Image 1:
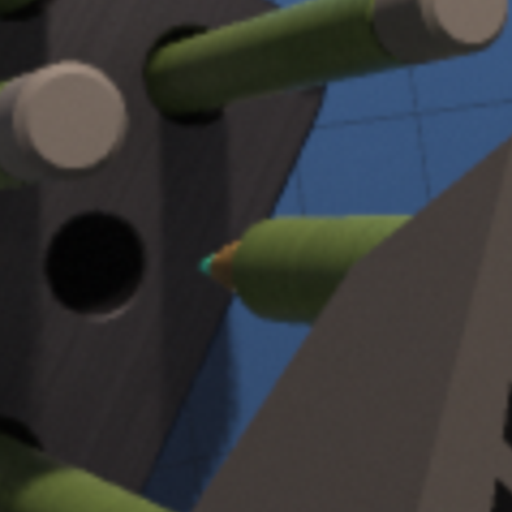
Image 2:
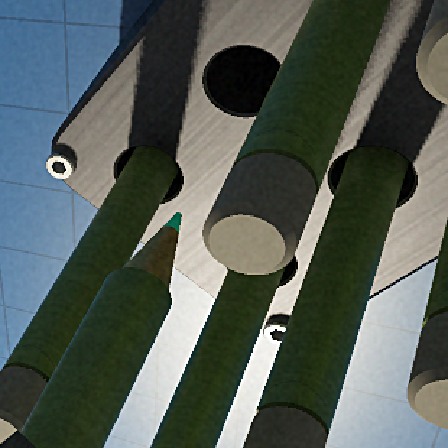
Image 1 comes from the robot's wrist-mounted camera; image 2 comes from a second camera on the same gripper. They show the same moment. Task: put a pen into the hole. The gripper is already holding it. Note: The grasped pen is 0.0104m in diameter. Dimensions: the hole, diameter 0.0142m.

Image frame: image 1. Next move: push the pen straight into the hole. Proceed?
Yes. It's lined up and straight, so push it straight in.

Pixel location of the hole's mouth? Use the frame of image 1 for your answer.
[96, 265]

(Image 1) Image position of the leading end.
[204, 266]

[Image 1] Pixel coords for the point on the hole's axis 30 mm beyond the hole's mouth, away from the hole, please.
[172, 269]

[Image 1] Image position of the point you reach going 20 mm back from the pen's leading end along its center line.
[276, 269]

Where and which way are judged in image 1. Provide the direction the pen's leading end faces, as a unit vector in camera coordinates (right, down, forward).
[-0.42, 0.17, 0.89]

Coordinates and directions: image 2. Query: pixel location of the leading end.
[178, 215]

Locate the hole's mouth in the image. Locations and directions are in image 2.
[243, 82]

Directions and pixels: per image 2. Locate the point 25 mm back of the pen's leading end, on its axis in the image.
[127, 314]

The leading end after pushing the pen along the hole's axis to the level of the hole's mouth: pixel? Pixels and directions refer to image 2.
[246, 85]

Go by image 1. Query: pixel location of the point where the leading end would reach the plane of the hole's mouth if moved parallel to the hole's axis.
[92, 261]
